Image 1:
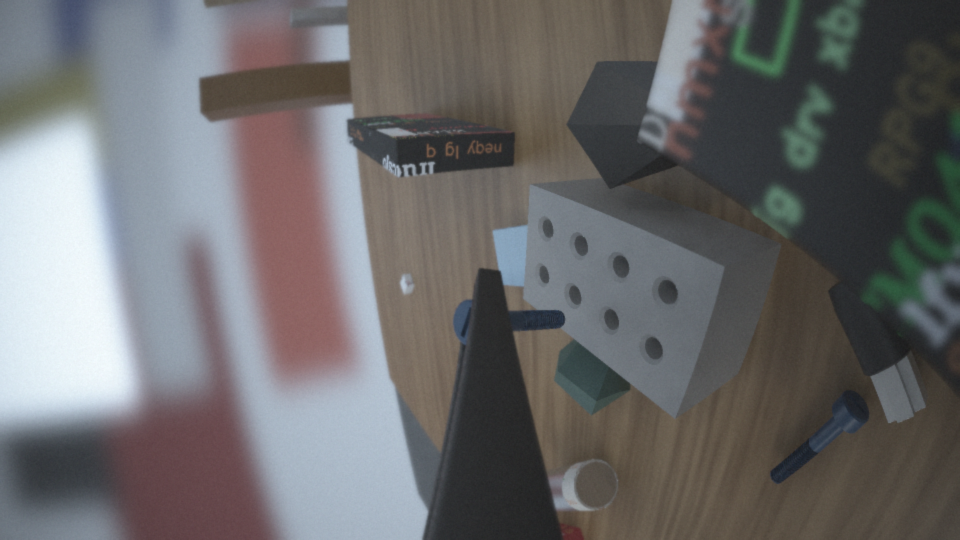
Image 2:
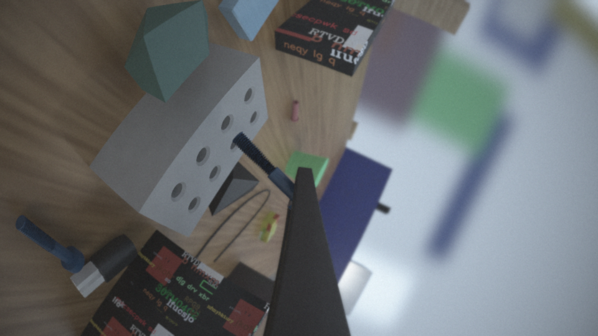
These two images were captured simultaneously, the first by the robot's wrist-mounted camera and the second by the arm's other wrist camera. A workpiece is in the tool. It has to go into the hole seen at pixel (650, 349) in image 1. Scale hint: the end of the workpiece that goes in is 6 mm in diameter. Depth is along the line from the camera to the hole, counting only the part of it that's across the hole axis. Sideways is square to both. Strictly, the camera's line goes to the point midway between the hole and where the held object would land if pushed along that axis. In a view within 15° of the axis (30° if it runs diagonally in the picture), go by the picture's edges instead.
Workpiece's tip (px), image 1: (557, 319)
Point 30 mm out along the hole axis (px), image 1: (567, 387)
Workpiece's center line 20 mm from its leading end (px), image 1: (517, 320)
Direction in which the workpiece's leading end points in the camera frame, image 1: [0.70, 0.07, 0.71]
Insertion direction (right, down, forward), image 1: [0.88, -0.19, 0.43]
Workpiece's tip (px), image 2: (237, 136)
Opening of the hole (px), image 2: (178, 191)
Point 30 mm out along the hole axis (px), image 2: (240, 230)
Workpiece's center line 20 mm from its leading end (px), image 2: (272, 172)
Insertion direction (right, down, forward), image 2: [-0.88, -0.43, 0.18]
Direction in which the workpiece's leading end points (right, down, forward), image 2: [-0.70, -0.71, -0.07]
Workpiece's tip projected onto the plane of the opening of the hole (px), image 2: (218, 127)
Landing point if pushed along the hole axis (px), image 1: (580, 311)
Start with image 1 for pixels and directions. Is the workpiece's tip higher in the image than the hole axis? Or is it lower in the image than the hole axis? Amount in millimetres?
18 mm higher
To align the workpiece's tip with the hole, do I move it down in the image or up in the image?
Down
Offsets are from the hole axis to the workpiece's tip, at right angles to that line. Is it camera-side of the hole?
No.
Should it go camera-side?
Yes.
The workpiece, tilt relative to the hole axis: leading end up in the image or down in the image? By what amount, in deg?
6 deg down
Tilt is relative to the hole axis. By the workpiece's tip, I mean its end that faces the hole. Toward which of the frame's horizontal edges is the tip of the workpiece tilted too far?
Toward the bottom edge
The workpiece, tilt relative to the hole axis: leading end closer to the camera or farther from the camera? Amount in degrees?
23 deg farther
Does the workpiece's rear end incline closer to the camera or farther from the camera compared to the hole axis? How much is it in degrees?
23 deg closer
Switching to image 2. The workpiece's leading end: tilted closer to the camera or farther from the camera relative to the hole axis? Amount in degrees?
18 deg closer
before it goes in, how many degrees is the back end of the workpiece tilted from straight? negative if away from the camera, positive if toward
-18°
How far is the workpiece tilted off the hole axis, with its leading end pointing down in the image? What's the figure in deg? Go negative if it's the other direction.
-17
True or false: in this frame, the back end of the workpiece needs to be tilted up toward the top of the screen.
True
